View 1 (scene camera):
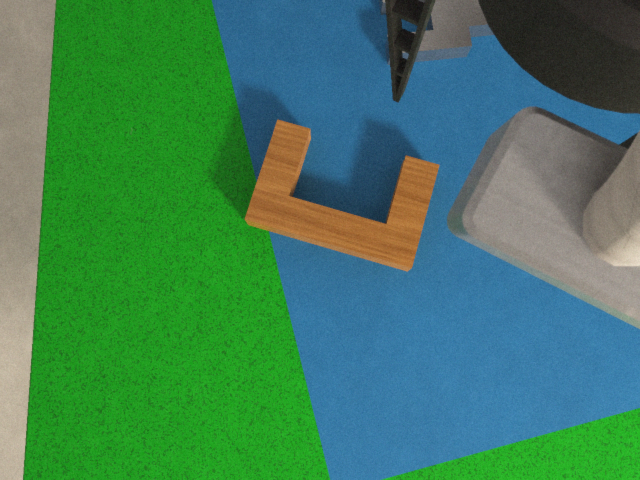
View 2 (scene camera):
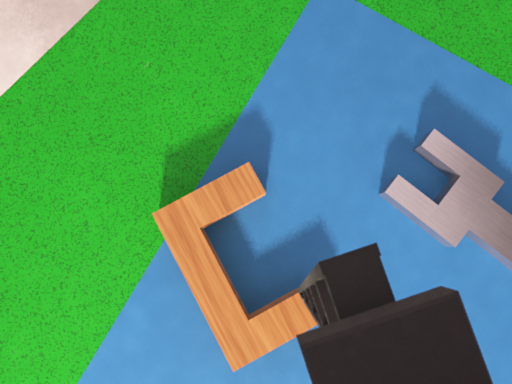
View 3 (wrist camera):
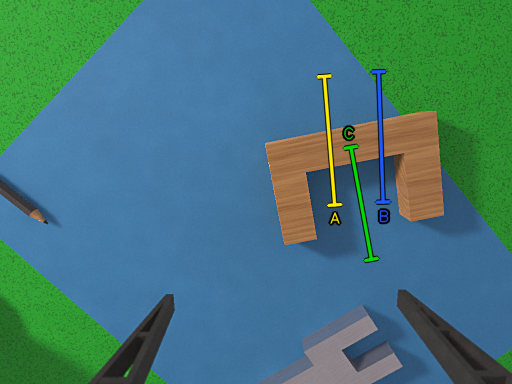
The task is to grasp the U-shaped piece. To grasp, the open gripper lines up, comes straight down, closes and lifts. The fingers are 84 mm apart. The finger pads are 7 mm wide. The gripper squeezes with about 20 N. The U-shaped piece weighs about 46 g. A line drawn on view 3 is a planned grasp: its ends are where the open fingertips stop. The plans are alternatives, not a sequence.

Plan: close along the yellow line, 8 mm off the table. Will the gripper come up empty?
No.

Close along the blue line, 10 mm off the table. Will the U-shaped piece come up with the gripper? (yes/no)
yes
